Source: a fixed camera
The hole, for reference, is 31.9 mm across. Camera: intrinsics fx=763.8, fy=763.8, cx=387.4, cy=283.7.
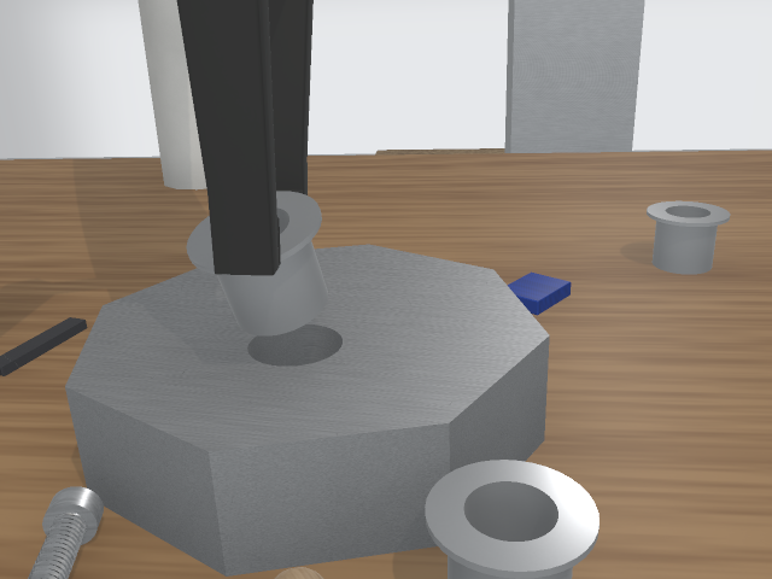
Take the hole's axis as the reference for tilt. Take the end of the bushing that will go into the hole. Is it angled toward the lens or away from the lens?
Away from the lens

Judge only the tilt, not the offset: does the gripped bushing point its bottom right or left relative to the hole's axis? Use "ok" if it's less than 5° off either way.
right

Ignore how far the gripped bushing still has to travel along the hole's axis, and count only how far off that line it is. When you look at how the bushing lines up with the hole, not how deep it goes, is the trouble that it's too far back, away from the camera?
Yes

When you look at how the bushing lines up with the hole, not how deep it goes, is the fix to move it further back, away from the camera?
No

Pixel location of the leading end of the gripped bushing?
(282, 304)

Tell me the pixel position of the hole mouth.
(295, 344)

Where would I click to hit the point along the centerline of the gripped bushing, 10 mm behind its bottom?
(273, 280)

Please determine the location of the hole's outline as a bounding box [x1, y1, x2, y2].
[247, 324, 342, 366]

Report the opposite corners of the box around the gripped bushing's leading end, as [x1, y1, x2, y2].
[236, 275, 327, 336]

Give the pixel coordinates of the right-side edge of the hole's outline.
(342, 339)

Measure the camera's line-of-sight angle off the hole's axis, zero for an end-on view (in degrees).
64

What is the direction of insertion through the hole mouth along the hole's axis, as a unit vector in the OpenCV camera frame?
[0.03, 0.93, 0.37]

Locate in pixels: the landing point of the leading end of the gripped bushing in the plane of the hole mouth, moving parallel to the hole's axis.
(285, 341)

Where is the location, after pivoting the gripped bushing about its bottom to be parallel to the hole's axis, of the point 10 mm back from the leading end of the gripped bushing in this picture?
(279, 276)
